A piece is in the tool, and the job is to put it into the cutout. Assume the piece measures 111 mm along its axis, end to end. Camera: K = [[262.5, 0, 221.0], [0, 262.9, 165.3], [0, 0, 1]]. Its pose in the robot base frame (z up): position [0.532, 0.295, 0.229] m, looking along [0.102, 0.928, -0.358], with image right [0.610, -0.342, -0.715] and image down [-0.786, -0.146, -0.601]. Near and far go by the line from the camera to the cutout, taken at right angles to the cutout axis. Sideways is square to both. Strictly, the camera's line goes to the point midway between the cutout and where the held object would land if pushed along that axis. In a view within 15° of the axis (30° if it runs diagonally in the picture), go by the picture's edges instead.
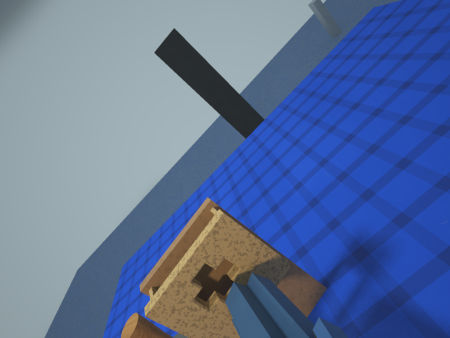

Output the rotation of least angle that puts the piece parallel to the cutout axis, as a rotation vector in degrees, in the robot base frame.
[10, 0, -2]
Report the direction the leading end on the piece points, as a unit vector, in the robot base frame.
[-0.04, 0.98, -0.18]
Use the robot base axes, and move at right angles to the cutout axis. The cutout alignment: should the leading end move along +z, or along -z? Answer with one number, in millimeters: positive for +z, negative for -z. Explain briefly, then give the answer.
Move right ≈ -11.7 mm, along [0.94, 0.00, -0.34]
Move to the far side ≈ -16.4 mm, along [-0.34, 0.00, -0.94]
z: -11.7 × -0.34 + -16.4 × -0.94 = 19.4 mm
Answer: 19.4
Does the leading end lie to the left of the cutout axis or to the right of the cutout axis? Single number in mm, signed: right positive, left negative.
11.7
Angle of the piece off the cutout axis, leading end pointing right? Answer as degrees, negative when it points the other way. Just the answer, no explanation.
1
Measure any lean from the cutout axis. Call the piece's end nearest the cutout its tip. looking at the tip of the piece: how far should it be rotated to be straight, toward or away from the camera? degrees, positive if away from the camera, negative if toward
-10°
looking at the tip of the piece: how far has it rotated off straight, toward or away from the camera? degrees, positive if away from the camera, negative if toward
+10°
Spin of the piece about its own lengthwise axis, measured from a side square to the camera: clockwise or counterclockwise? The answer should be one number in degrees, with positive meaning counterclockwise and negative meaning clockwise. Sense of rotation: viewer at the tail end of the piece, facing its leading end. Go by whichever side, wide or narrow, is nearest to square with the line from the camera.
31
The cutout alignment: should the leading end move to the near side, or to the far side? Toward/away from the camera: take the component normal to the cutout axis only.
near side
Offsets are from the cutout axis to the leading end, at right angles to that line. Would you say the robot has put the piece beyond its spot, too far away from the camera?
Yes
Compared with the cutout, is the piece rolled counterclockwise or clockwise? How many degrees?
13 degrees counterclockwise
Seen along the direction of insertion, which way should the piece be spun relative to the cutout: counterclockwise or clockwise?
It should be spun clockwise.
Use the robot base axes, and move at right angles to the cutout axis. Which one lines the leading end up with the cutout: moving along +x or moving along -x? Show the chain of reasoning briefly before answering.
Move right ≈ -11.7 mm, along [0.94, 0.00, -0.34]
Move to the far side ≈ -16.4 mm, along [-0.34, 0.00, -0.94]
x: -11.7 × 0.94 + -16.4 × -0.34 = -5.4 mm
Answer: -x
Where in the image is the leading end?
[251, 299]
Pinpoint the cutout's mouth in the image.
[217, 284]
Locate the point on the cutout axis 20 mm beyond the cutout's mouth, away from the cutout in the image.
[229, 305]
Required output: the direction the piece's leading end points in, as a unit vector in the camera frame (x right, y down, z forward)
[-0.24, 0.00, 0.97]
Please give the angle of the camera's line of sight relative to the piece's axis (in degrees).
33
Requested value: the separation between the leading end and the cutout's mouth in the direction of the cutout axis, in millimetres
9.1
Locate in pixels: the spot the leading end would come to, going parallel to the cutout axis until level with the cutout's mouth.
[244, 290]
